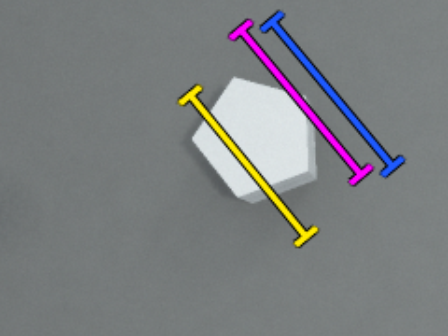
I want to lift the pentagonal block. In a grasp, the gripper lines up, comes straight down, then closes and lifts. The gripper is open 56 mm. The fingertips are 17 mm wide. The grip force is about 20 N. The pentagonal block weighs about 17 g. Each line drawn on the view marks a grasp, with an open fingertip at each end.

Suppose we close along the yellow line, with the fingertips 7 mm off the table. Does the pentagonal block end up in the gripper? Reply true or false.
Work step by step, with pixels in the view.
Open fingertips: [190, 95] and [305, 236]
Way in: clear.
The fingers overlap it by 18 mm from their tips.
Width at the pads: 30 mm
Once gripped, the pads press on it about 20° from head-on.
Weight: about 17 g
Center of mass: [262, 142], 9 mm horizontally from the middle of where it's gripped
The pads can hold that.
Answer: true
